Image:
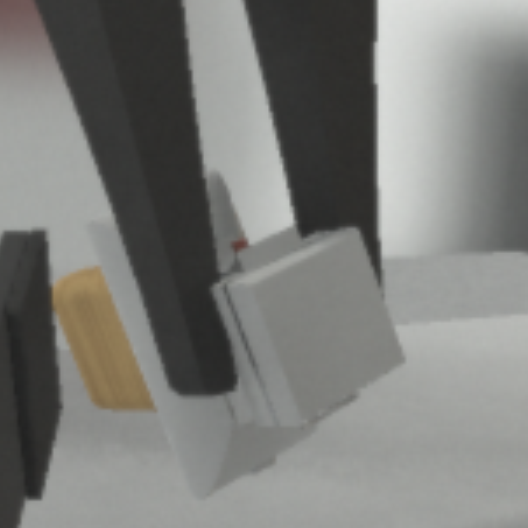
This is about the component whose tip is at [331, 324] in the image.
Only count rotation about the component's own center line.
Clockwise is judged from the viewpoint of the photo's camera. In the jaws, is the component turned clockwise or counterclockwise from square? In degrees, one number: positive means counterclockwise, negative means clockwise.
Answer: +12
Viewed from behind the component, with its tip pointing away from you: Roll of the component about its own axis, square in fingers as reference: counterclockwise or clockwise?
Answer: Clockwise
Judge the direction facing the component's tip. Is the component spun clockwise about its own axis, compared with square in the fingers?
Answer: No
